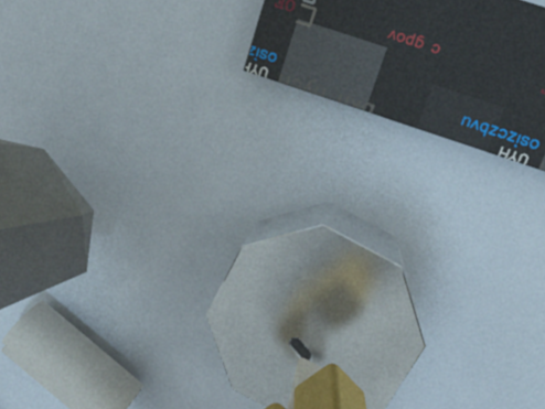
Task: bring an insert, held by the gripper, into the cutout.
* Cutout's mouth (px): (300, 349)
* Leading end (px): (309, 366)
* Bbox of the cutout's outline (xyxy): [289, 338, 311, 361]
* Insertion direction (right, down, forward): [0.14, -0.16, 0.98]
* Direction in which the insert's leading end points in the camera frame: [0.14, -0.16, 0.98]
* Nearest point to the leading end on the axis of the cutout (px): (299, 356)
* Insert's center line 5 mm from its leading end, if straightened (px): (308, 375)
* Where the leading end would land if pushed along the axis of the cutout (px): (311, 359)

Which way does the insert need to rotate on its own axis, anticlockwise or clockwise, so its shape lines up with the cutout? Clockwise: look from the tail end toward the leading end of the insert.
Clockwise

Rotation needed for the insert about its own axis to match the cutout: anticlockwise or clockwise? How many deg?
24° clockwise

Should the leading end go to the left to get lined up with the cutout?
Yes

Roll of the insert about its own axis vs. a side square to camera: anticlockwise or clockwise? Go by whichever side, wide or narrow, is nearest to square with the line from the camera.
Clockwise

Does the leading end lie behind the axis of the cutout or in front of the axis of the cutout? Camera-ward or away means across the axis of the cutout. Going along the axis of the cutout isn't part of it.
Behind

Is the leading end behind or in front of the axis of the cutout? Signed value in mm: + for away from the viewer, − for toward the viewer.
2.3
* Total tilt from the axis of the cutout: 0°
